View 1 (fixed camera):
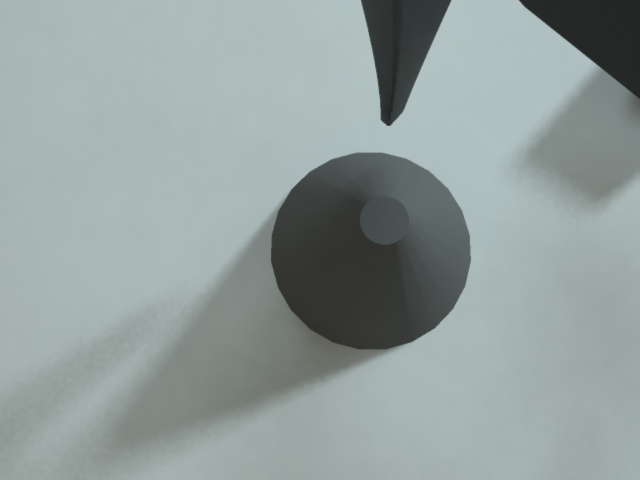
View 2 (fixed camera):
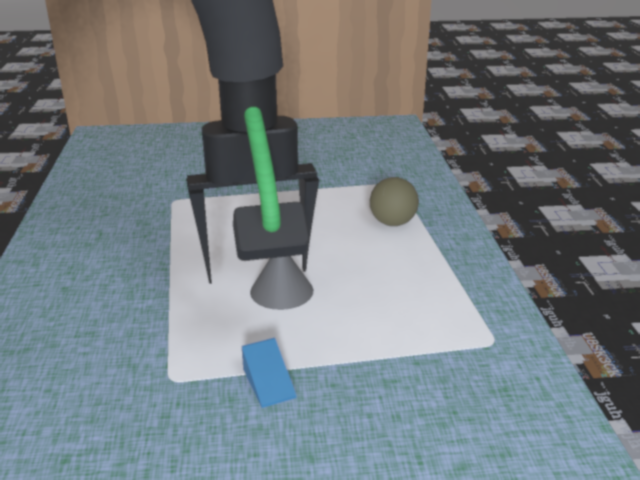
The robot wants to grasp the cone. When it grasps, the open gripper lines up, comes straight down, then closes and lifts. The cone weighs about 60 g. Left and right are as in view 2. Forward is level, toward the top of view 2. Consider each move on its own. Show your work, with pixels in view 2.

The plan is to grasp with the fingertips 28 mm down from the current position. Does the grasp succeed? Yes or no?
Open fingertips: (214, 306) and (303, 294)
Their height above the table: 11 mm
Way in: clear.
The fingers overlap it by 8 mm from their tips.
They only catch its edge, so the first finger pushes it aside.
Answer: No

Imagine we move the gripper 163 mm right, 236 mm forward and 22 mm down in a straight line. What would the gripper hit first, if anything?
Path of the gripper's tip: (257, 276) to (400, 189)
Height above the table: 39 mm to 17 mm
After 165 mm, a finger hits the ball at (387, 211).
Answer: The ball

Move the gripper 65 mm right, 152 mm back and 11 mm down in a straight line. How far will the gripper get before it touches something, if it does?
Path of the gripper's tip: (257, 276) to (326, 394)
Height above the table: 39 mm to 27 mm
Nothing is in the way.
Answer: All the way
